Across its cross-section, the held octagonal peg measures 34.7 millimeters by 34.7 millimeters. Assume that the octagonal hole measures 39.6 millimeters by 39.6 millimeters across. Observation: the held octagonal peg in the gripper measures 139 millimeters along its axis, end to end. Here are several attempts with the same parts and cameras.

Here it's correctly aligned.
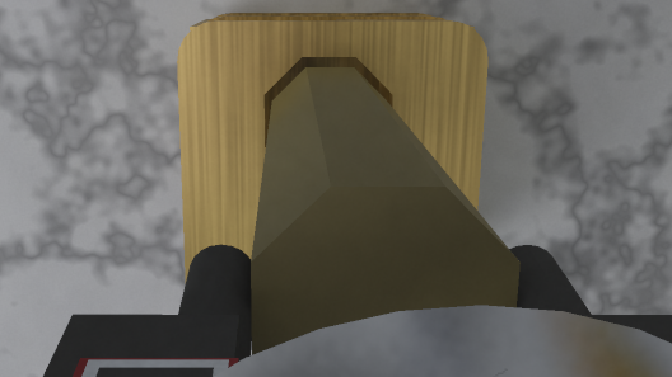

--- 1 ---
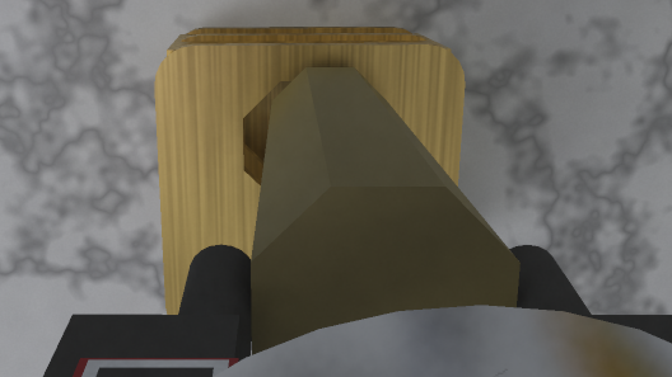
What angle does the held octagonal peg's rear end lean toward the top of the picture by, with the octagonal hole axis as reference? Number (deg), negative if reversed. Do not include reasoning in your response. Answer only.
+2
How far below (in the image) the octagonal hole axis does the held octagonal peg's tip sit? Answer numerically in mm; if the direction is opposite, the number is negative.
-7.1
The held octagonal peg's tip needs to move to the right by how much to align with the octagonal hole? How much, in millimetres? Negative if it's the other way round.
-6.4
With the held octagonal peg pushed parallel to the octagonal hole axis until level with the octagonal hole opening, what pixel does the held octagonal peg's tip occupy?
x=327, y=121

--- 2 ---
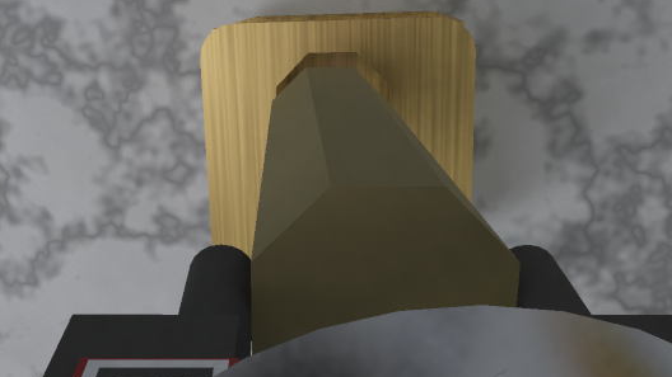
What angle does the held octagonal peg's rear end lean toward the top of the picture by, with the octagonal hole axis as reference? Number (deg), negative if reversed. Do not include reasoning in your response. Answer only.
0
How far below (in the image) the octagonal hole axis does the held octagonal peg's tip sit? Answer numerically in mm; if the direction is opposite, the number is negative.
-1.3
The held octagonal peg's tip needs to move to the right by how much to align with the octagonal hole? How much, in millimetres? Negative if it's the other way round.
-1.1
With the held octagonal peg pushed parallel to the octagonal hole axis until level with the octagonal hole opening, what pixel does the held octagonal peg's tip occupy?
x=336, y=105

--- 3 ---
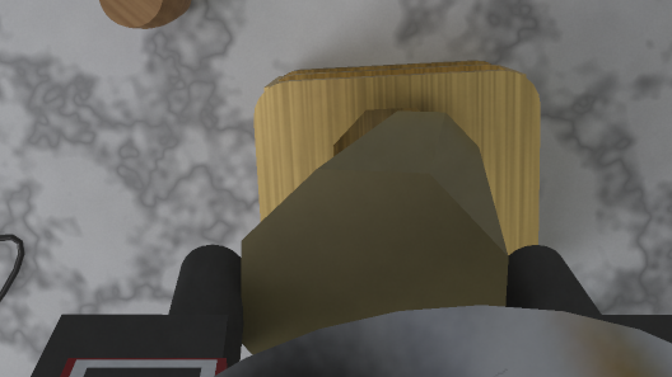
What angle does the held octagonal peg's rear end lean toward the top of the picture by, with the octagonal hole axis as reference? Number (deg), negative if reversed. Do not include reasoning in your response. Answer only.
+4
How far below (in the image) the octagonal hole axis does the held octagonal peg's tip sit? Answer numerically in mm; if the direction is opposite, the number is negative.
-4.6
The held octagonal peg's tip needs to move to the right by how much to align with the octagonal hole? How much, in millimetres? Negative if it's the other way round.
-6.7
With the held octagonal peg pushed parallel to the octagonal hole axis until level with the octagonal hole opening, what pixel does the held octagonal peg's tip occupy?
x=413, y=154

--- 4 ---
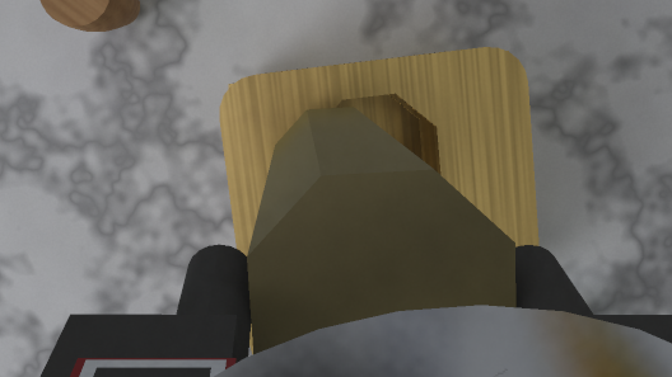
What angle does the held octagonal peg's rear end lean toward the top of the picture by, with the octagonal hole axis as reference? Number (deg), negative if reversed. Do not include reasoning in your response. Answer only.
0
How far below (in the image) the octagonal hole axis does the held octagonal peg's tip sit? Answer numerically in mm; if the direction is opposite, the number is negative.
+1.1
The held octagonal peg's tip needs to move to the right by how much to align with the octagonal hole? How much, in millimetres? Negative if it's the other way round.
+13.2
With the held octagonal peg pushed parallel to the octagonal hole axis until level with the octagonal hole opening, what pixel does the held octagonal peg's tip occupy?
x=332, y=163

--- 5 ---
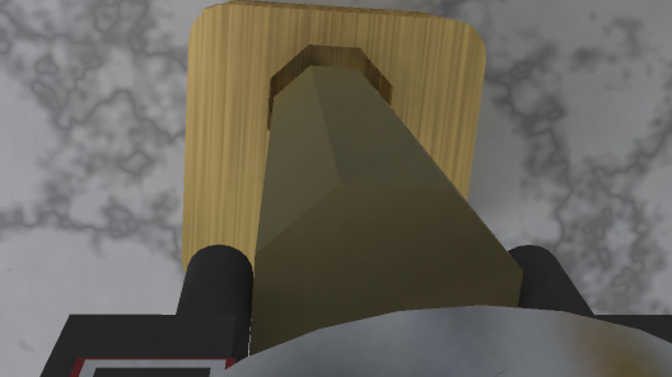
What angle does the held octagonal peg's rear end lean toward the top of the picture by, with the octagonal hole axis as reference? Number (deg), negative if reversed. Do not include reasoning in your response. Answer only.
0
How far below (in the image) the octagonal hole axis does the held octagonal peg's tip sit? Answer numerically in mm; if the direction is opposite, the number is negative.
+2.3
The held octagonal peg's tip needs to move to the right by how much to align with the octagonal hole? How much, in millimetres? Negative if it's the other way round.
+0.8
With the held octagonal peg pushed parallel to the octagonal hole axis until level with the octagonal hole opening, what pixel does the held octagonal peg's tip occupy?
x=326, y=115

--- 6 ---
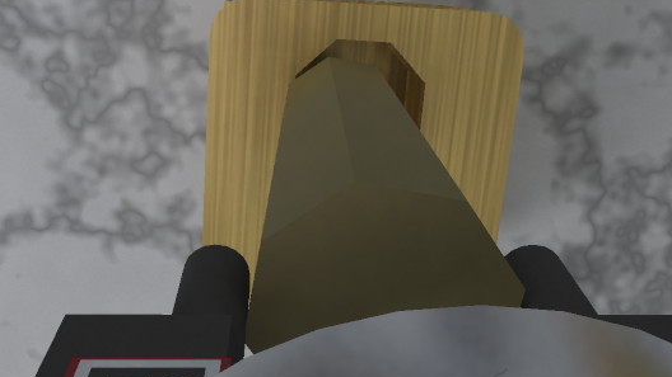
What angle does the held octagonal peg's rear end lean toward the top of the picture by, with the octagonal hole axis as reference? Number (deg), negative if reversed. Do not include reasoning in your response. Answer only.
-1
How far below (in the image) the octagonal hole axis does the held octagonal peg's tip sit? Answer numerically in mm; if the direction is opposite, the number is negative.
+2.9
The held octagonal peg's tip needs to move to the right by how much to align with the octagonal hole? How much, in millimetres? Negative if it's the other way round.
+5.6
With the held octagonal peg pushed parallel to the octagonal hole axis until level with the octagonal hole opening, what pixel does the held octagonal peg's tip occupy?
x=339, y=115
